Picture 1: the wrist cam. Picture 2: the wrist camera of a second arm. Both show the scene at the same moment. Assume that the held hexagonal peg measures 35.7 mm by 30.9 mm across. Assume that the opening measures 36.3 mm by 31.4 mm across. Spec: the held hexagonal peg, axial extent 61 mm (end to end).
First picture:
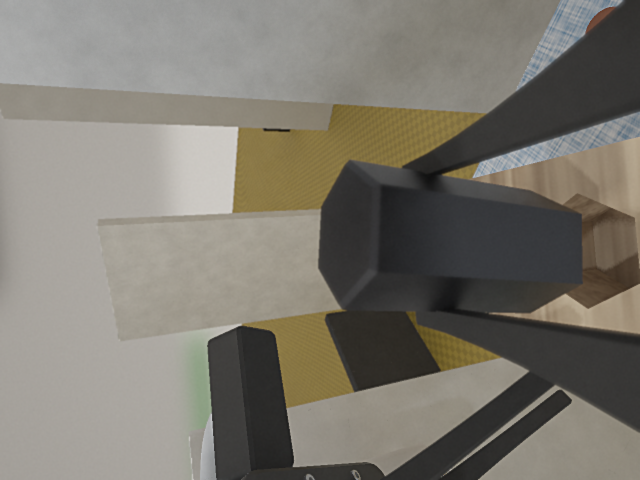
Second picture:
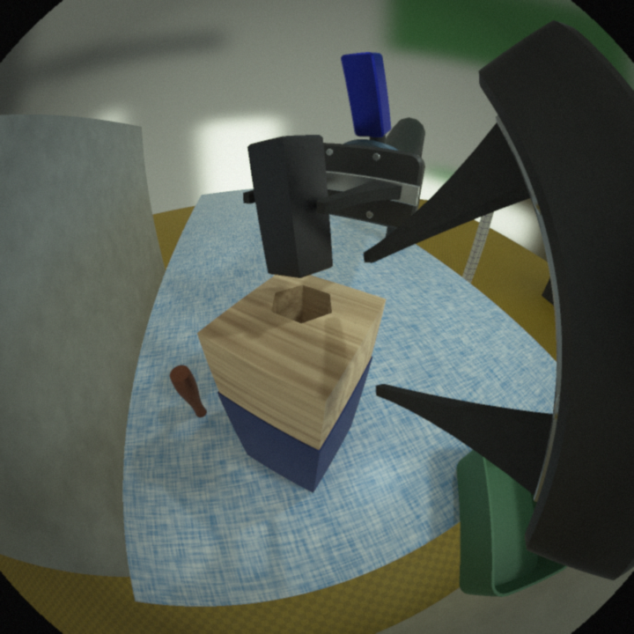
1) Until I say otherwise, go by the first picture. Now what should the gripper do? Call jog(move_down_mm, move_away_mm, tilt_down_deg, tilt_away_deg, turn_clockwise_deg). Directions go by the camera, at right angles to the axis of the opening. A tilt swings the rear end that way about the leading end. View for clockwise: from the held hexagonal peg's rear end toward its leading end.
jog(1.6, 1.1, 9, 1, 1)
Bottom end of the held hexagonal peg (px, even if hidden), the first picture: x=533, y=251
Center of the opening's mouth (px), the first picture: x=582, y=250
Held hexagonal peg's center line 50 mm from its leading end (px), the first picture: x=382, y=236
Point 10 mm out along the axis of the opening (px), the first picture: x=559, y=253
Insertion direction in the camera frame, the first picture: [0.93, -0.06, 0.37]
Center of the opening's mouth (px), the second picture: x=302, y=302
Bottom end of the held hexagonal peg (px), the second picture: x=300, y=264
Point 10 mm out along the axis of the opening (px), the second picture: x=302, y=286
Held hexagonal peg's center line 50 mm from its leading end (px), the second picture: x=288, y=163
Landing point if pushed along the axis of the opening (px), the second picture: x=300, y=300
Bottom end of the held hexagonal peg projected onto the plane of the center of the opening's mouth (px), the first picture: x=585, y=245
